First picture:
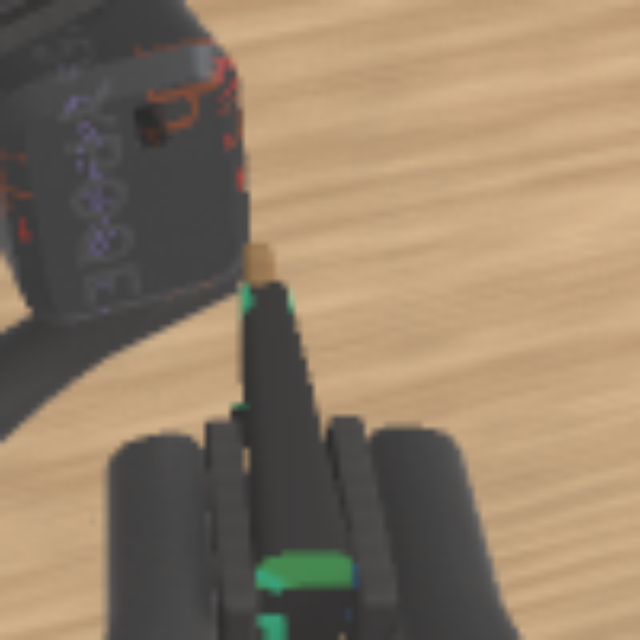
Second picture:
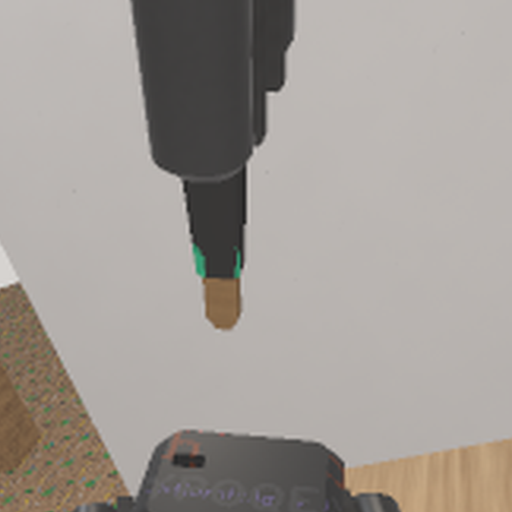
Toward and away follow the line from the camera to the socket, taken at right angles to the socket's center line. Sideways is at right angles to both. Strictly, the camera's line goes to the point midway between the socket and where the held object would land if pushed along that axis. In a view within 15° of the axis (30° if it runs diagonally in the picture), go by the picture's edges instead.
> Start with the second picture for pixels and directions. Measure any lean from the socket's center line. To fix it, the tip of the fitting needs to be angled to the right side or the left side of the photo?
It needs to be angled to the left side.
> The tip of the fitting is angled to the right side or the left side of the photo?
It is angled to the right side.
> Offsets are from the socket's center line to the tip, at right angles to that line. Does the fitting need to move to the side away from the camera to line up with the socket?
No
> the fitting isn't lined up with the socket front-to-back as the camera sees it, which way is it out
back, away from the camera
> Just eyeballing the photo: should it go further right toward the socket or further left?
It should go further left.
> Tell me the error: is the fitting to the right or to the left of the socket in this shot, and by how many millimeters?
To the right, 4.5 millimeters
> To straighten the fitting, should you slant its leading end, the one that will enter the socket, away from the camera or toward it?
toward
